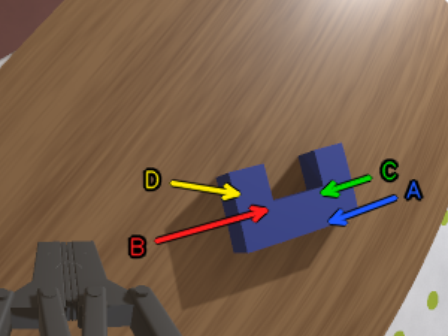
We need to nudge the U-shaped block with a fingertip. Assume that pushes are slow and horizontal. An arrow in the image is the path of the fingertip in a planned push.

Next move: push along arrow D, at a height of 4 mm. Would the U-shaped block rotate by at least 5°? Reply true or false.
false
